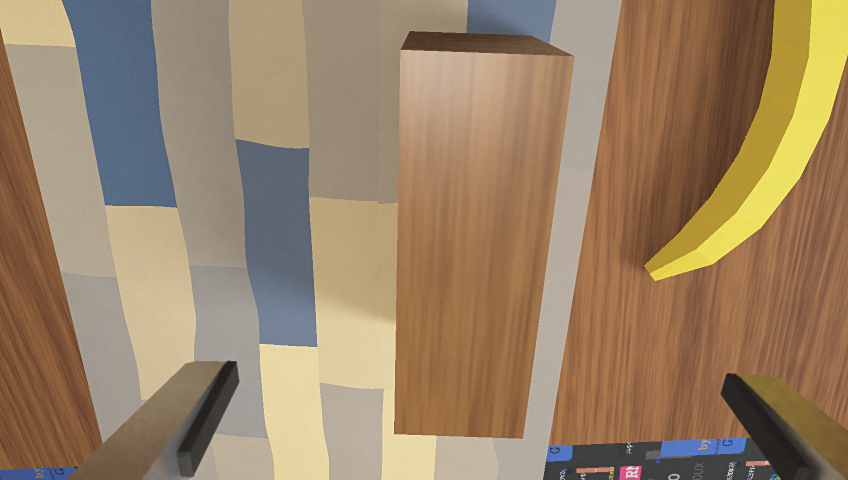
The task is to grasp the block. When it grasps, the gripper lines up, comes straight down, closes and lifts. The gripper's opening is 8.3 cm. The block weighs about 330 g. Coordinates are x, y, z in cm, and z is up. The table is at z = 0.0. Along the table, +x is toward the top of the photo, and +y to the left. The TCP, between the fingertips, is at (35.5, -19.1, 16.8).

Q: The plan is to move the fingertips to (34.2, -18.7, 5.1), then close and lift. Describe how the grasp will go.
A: It's held firmly, and lifts cleanly.

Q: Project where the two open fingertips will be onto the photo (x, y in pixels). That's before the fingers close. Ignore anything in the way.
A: (330, 204) and (555, 210)

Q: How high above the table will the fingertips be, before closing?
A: 5.1 cm

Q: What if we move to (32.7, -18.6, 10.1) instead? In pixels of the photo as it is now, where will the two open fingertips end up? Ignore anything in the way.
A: (302, 307) and (579, 314)

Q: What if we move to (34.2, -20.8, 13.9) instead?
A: (358, 339) and (725, 348)

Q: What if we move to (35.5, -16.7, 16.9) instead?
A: (96, 373) and (583, 385)
